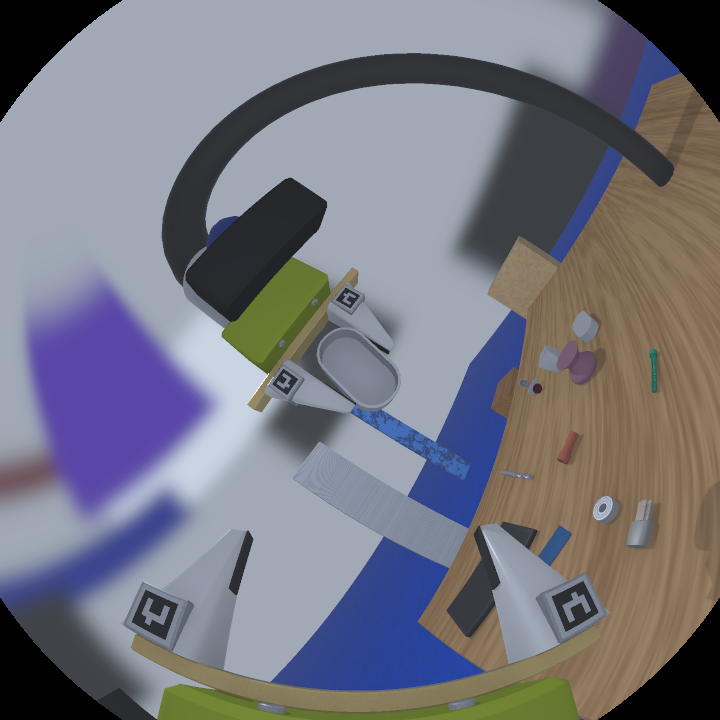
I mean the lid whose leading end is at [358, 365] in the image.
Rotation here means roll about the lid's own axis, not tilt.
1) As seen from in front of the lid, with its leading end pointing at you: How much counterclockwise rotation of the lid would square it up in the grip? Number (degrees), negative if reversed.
13

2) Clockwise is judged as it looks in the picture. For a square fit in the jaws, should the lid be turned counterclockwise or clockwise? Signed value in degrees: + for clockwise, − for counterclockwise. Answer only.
-13
